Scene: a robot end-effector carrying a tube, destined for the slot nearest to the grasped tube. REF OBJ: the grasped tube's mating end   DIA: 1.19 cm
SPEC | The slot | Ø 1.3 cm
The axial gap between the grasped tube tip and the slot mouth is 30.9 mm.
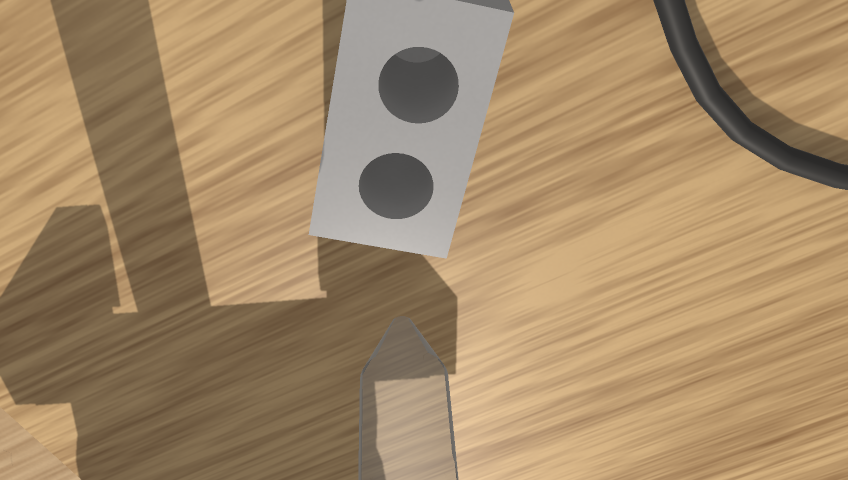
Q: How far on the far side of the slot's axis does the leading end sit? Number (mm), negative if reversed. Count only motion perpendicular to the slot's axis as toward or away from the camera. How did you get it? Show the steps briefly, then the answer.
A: Leading end at (401, 323), slot at (396, 186)
Gap along the axis ≈ 30.9 mm
Pushed straight in, it lands at (403, 216)
Its miss has a component of 29.0 px farther from the camera
Scale that way ≈ 4.97 px/mm
Offset = 29.0 / 4.97 = 5.8 mm
So: 5.8

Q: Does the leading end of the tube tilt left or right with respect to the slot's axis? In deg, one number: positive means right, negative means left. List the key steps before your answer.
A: Leading end at (401, 323)
20 mm back along its center line: (406, 436)
If it were straight, that would be at (400, 423)
The difference has a component of 6.1 px right
At about 8.06 px/mm, that's 6.1 / 8.06 = 0.8 mm
Its tail end leans asin(0.8 / 20) = 2° that way, so its leading end points left
So: -2

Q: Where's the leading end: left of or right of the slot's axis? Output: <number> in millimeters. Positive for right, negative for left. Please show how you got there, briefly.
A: Leading end at (401, 323), slot at (396, 186)
Gap along the axis ≈ 30.9 mm
Pushed straight in, it lands at (403, 216)
Its miss has a component of 7.4 px right
Scale that way ≈ 5.69 px/mm
Offset = 7.4 / 5.69 = 1.3 mm
So: 1.3

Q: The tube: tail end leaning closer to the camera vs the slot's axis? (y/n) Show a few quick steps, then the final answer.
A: If it were straight, the tube would be seen about 38° from end-on
It's seen about 45° from end-on
Its tail end leans 45 - 38 = 7° farther from the camera, so its leading end points closer to the camera
So: No
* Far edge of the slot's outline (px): (395, 219)
